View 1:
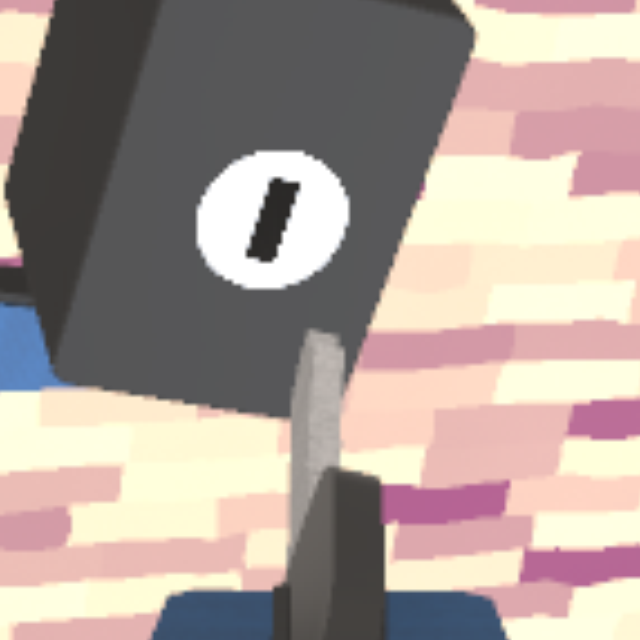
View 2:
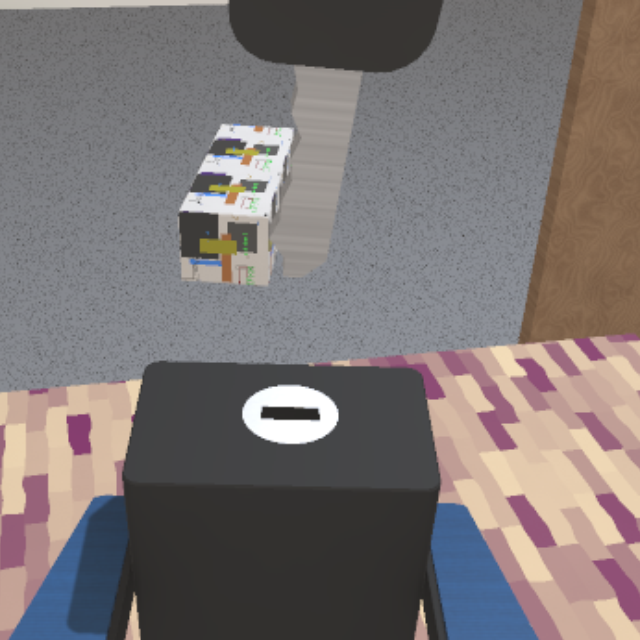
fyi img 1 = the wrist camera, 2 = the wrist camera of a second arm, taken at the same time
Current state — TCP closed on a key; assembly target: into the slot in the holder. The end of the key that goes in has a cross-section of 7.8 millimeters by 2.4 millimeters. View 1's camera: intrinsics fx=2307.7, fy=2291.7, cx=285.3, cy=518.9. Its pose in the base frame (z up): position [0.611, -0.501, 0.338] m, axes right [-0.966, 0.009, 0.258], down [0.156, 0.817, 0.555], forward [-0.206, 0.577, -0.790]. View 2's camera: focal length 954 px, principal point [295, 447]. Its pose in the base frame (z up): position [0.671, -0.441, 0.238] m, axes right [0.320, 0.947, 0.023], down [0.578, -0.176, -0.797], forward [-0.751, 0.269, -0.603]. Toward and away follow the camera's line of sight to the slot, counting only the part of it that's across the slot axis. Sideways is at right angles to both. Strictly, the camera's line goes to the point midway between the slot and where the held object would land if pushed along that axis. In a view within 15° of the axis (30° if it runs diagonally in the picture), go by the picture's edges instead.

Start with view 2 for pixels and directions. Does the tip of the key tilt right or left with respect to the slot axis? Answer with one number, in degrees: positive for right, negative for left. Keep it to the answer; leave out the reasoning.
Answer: -5
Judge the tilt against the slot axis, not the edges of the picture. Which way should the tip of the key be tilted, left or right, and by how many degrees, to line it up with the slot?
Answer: Right, 5 degrees
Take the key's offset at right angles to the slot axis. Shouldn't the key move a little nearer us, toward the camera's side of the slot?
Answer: No
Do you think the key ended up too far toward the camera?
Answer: Yes
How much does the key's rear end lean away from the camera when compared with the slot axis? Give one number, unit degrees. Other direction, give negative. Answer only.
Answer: -13
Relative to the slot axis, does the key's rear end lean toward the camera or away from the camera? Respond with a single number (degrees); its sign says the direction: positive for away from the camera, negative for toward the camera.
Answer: -13
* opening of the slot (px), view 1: [272, 220]
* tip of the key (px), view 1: [319, 344]
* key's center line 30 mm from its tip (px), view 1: [317, 566]
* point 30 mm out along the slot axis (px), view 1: [353, 390]
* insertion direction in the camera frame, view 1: [-0.22, -0.56, 0.80]
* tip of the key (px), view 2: [291, 270]
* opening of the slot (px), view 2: [290, 413]
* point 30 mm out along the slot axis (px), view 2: [297, 220]
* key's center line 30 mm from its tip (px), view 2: [326, 47]
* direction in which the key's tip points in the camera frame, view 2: [-0.12, 0.61, 0.78]
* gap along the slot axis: 23.9 mm
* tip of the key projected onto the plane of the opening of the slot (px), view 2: [287, 420]
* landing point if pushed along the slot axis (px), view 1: [257, 212]
